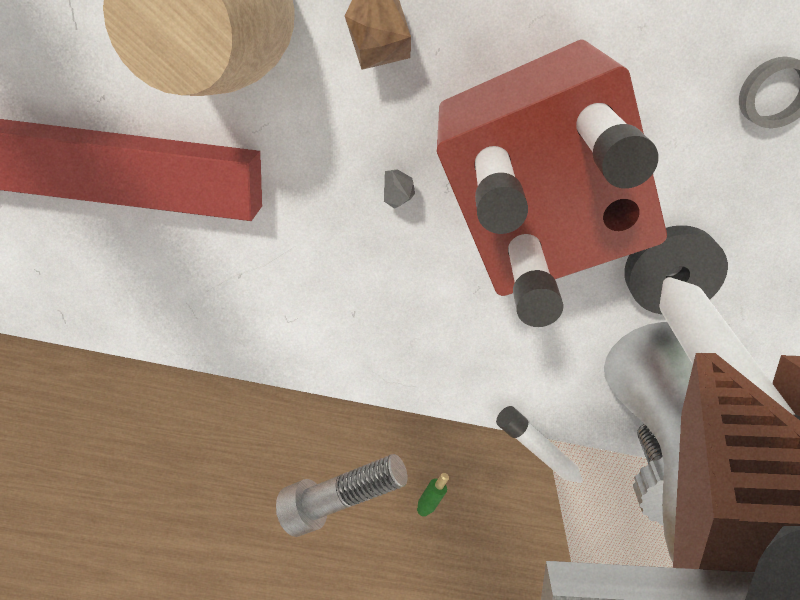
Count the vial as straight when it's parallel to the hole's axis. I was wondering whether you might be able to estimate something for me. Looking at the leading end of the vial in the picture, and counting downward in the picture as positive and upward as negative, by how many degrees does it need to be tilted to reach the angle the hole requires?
+2°
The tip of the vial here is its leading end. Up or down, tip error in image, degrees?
Up 2°
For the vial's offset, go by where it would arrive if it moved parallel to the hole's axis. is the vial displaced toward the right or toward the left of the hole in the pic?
toward the right
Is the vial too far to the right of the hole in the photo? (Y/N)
Y
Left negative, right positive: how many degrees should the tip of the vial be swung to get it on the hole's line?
2°
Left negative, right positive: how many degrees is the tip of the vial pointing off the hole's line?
-2°
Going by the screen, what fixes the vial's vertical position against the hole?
Bring it higher
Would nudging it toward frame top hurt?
No
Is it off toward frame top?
No
